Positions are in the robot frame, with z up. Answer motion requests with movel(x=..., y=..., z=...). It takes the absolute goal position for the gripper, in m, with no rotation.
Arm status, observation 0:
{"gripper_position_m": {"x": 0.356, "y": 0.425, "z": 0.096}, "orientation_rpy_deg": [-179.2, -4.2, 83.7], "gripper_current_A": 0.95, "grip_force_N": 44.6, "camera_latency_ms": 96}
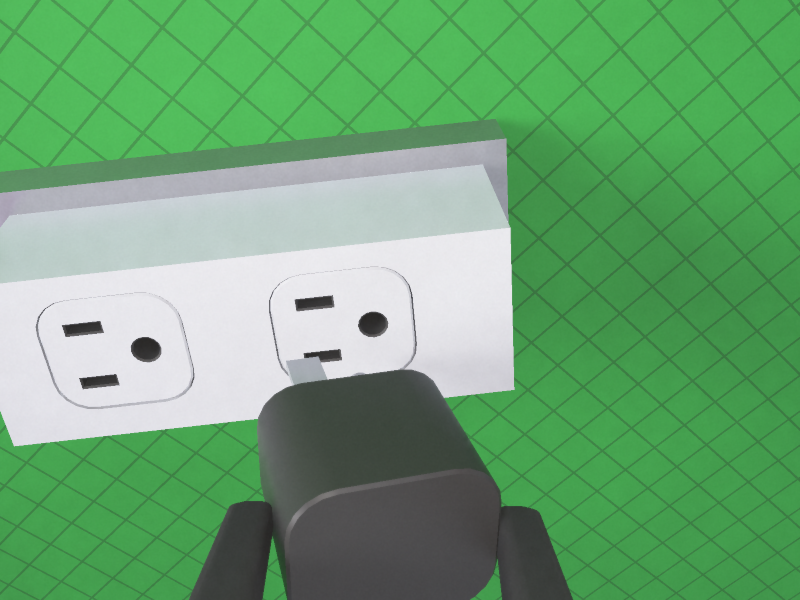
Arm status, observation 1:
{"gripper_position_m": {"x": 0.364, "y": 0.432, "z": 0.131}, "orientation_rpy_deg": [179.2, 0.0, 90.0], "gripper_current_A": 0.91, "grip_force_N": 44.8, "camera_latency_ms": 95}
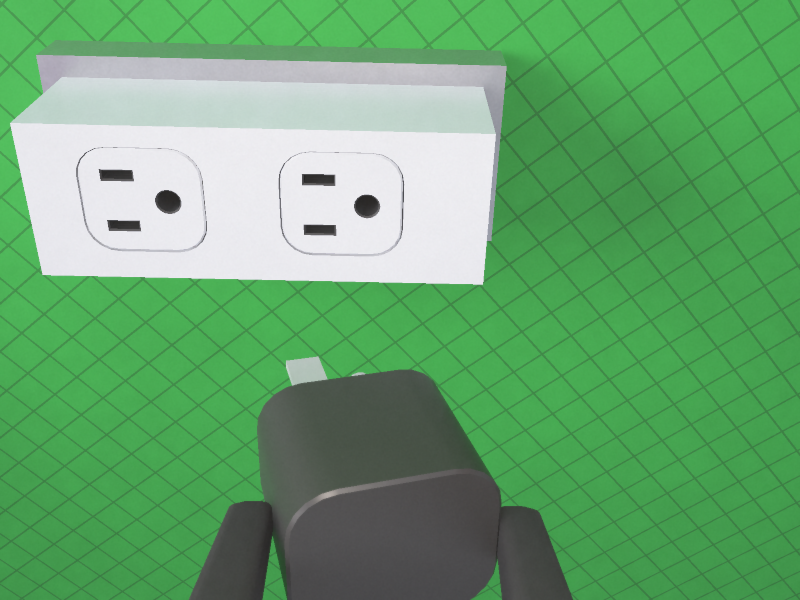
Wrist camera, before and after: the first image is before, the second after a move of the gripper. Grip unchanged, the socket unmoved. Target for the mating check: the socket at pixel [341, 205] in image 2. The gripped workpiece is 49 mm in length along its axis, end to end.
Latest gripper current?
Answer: 0.91 A

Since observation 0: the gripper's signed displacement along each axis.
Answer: {"x": 0.008, "y": 0.007, "z": 0.035}

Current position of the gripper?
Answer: {"x": 0.364, "y": 0.432, "z": 0.131}

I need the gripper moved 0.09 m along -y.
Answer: movel(x=0.364, y=0.342, z=0.131)
